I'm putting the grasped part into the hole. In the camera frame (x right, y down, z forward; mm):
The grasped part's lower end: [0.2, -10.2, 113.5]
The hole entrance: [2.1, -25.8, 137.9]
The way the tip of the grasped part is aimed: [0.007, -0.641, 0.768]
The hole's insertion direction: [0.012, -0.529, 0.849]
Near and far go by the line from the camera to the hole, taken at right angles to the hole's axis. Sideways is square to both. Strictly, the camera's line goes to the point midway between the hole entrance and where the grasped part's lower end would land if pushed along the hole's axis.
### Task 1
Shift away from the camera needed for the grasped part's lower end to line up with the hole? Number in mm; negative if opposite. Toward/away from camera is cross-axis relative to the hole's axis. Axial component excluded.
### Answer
-0.4

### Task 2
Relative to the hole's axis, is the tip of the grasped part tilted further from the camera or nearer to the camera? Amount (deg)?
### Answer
Nearer, 7.9°

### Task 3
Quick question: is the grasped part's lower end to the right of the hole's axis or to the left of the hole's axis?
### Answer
Left
